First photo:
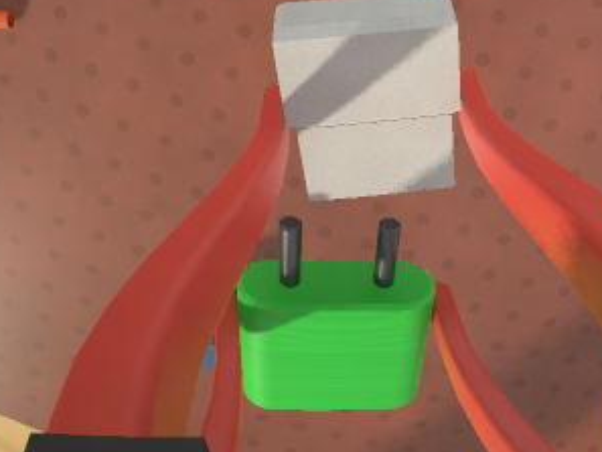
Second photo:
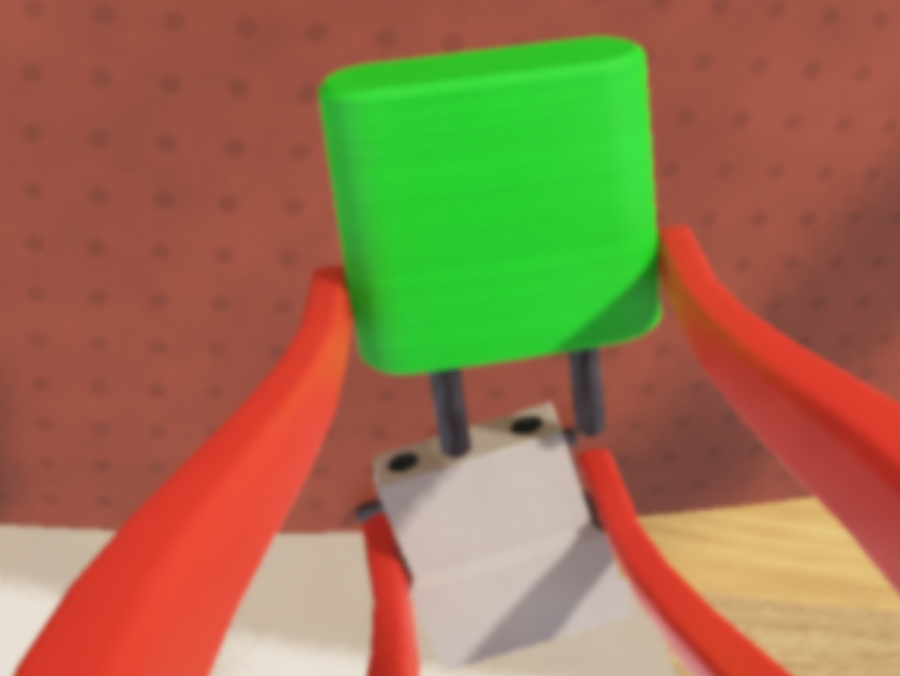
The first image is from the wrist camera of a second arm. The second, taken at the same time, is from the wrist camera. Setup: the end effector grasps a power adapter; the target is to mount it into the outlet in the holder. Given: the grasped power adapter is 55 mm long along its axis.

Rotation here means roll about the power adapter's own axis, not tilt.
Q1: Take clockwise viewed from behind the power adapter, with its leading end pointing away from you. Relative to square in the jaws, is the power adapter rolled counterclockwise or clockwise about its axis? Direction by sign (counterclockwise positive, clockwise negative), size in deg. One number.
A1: +5
